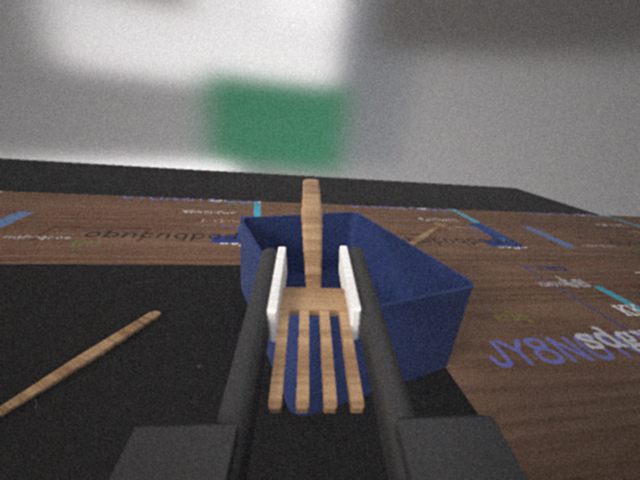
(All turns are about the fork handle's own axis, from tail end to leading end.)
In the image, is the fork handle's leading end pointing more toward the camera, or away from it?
away
